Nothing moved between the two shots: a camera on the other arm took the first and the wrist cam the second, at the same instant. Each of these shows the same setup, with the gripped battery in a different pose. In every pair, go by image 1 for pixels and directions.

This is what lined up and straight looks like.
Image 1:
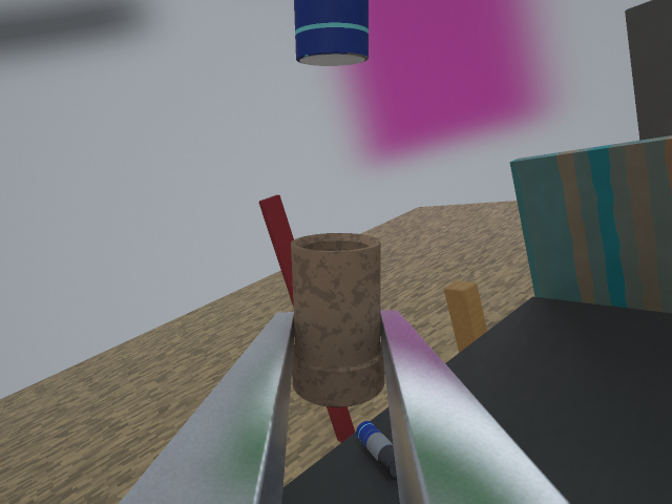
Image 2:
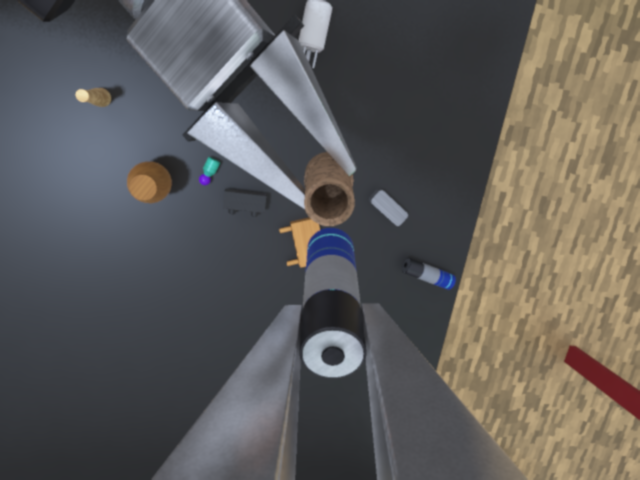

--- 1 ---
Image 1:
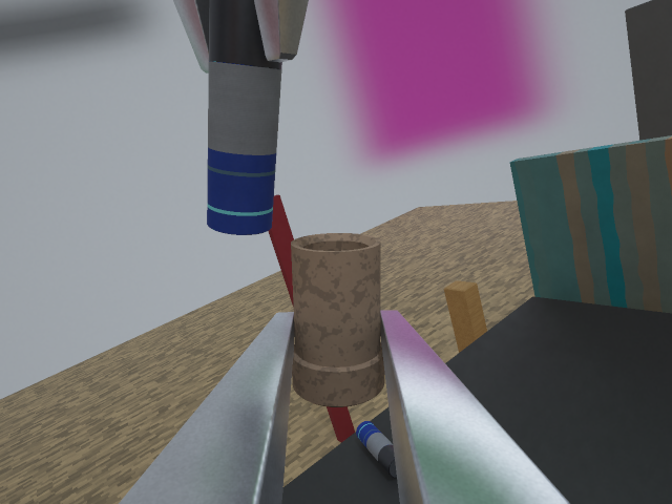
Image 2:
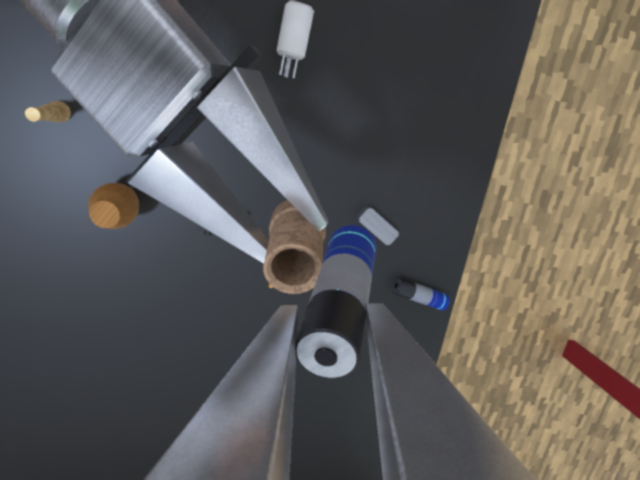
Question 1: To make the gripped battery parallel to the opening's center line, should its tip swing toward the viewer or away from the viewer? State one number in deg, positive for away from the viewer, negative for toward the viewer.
-8
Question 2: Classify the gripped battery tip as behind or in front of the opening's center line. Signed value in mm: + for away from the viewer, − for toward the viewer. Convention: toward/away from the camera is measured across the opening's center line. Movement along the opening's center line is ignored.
10.3
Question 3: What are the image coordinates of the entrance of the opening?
x=335, y=241
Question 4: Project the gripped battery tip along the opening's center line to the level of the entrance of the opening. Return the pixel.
x=240, y=239
